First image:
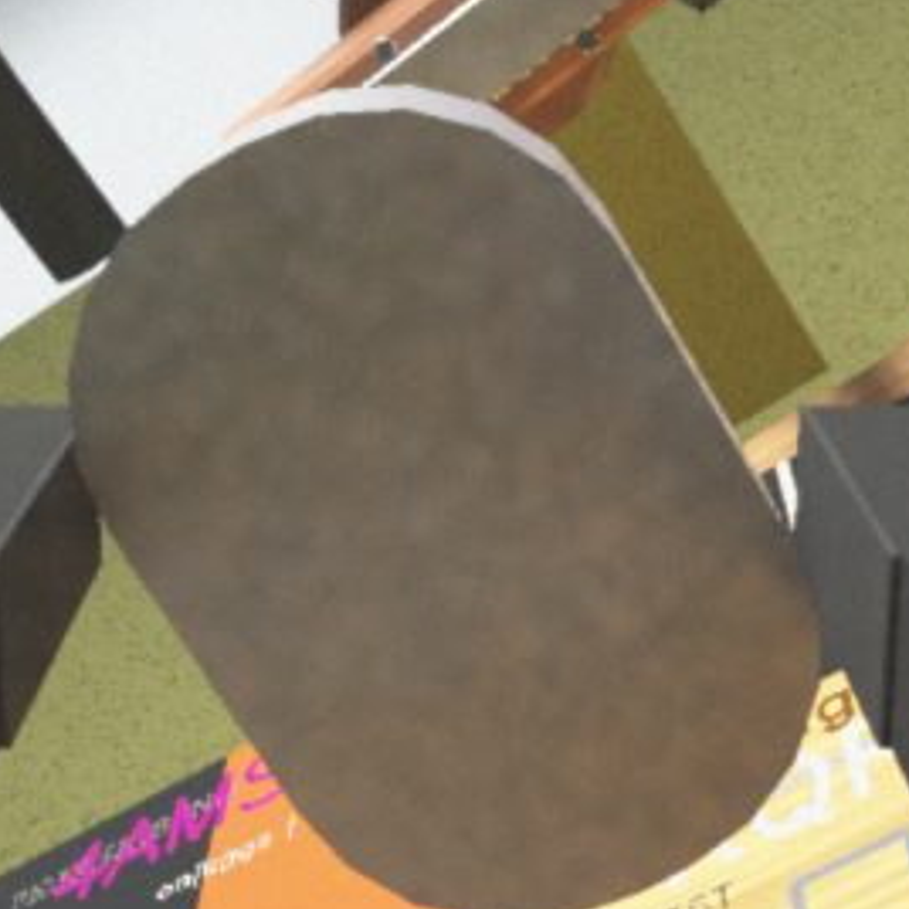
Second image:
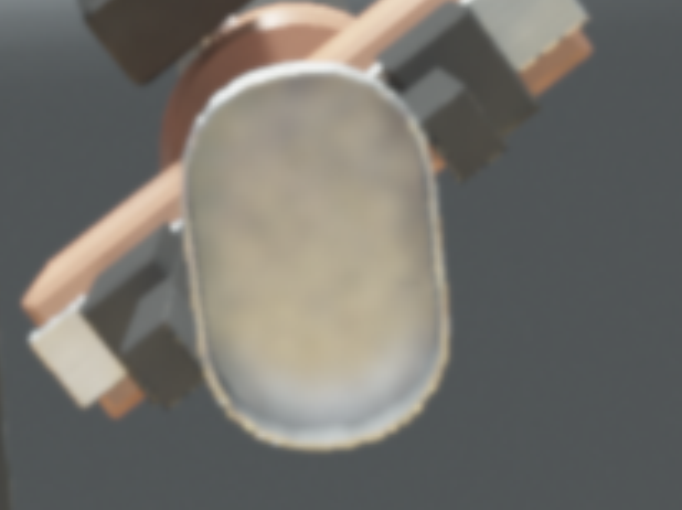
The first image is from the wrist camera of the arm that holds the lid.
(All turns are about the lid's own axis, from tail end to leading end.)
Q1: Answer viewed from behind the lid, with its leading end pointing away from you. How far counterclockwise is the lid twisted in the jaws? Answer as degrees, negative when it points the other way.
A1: 30.7
